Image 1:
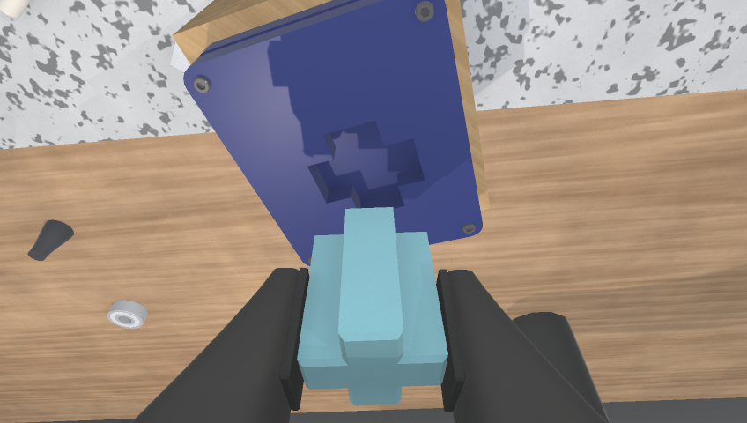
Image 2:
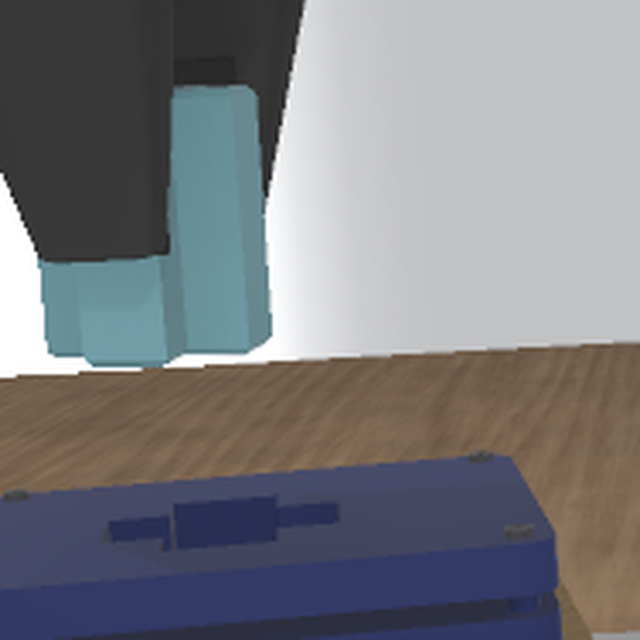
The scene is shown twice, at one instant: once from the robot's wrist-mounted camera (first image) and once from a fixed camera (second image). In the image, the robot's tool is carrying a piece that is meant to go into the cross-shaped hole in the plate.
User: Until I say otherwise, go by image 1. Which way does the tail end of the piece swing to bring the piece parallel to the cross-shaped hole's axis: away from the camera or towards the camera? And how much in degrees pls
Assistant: 1° away

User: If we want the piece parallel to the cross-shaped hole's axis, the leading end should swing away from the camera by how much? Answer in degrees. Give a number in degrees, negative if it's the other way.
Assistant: -1

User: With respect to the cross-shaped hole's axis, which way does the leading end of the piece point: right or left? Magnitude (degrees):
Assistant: 1° left

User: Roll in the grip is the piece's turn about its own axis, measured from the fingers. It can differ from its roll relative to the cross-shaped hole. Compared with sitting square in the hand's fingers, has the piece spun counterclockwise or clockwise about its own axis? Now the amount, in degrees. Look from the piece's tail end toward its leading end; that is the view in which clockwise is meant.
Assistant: 2° counterclockwise

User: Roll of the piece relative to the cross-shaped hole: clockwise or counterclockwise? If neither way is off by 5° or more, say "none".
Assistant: clockwise

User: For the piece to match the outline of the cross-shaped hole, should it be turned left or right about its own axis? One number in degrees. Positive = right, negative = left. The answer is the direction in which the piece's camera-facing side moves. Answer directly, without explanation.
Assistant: -15

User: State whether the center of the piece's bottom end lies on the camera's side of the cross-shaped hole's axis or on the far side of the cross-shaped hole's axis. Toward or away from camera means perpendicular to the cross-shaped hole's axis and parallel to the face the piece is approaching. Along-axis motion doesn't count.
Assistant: far side

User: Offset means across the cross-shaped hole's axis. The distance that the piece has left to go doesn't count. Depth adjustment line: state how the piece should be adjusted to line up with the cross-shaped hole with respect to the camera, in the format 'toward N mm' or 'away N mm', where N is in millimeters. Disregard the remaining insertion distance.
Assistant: toward 6.6 mm
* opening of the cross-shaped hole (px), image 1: (366, 173)
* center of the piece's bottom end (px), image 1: (371, 246)
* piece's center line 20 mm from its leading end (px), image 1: (372, 300)
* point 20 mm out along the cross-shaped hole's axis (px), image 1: (365, 212)
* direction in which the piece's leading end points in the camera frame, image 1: [-0.02, -0.66, 0.76]
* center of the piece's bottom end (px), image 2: (161, 351)
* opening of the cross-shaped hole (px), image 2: (222, 521)
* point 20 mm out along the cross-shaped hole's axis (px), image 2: (210, 398)
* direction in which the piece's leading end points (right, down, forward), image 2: [0.04, 0.98, 0.20]
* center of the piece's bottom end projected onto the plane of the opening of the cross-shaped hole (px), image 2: (178, 525)
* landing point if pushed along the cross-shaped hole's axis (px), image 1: (372, 188)
